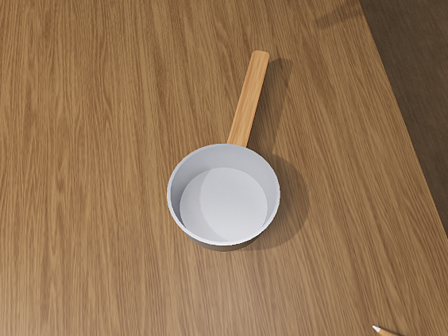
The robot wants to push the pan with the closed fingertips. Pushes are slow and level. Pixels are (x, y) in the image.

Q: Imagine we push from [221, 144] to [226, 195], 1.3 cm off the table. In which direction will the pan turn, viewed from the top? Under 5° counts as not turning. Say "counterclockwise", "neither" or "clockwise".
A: neither

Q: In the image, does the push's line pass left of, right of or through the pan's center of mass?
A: Through it

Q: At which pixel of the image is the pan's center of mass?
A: [226, 190]

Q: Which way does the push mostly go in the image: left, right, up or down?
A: down
